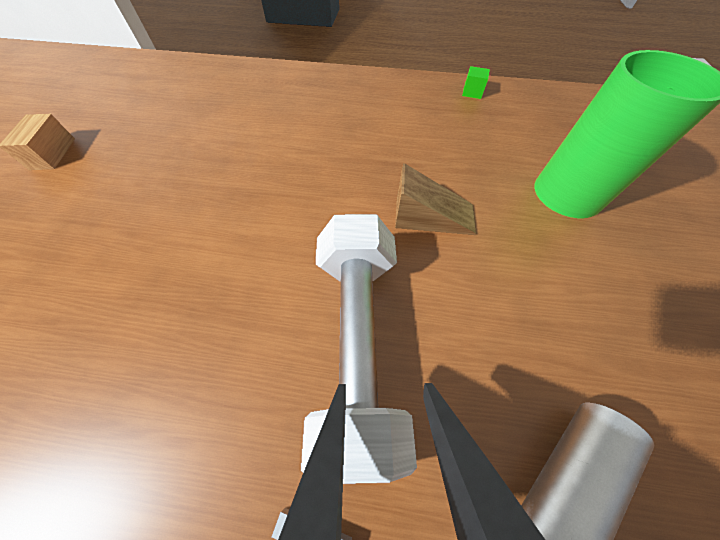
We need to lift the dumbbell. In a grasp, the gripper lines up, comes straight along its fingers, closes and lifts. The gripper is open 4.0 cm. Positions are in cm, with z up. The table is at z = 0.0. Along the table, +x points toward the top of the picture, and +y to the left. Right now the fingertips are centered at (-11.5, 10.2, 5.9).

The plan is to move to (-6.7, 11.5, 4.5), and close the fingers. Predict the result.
The fingers miss it, and close on air.

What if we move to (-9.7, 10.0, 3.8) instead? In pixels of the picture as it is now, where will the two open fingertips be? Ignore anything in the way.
(349, 363) and (415, 363)

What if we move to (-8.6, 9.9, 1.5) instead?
(353, 353) and (410, 353)

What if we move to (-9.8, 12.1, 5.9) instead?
(310, 358) and (384, 357)

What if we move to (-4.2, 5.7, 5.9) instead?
(417, 268) and (479, 268)

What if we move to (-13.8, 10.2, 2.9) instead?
(346, 441) and (417, 440)

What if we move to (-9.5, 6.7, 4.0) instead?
(404, 358) and (470, 358)

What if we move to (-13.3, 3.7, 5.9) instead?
(479, 432) and (562, 431)

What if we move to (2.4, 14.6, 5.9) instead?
(291, 192) and (344, 192)
